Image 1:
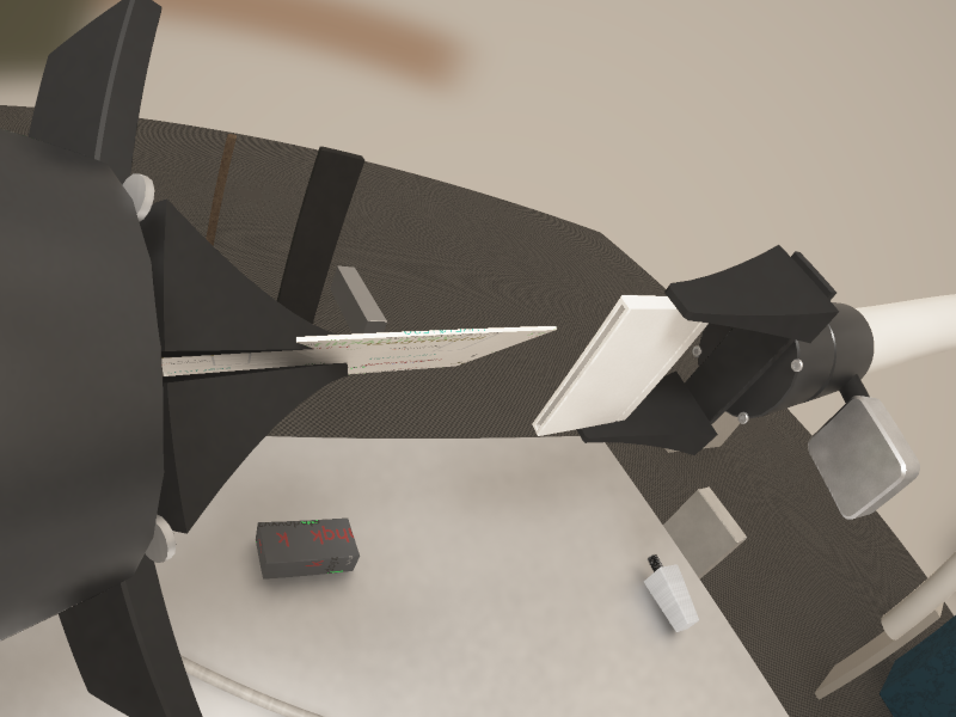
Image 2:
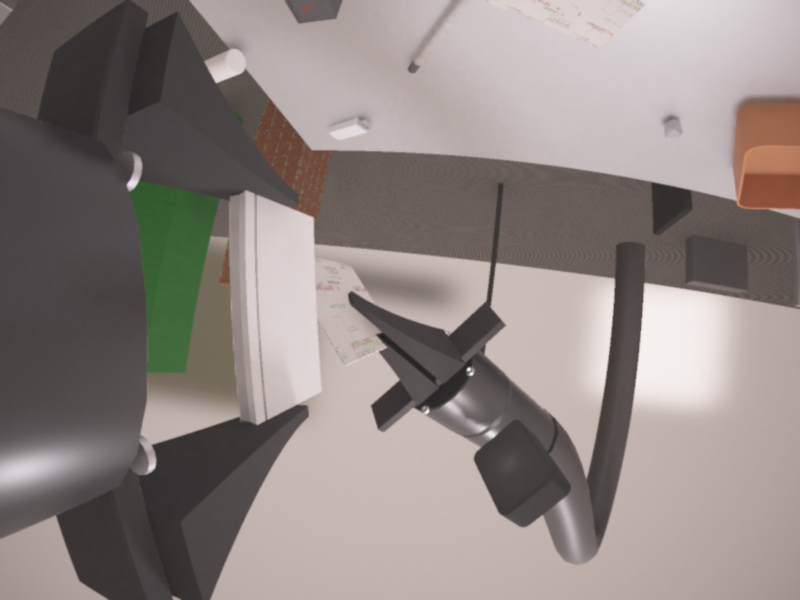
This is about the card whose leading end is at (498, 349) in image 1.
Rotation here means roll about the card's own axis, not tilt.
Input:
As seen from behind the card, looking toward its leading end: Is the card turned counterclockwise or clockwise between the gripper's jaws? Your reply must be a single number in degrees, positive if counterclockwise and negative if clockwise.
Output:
9

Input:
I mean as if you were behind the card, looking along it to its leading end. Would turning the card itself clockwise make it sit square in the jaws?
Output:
yes

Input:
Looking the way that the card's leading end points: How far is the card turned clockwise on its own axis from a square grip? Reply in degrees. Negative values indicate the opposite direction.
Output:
-9

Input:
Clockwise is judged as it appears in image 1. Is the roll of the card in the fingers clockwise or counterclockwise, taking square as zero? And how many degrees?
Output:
9° counterclockwise
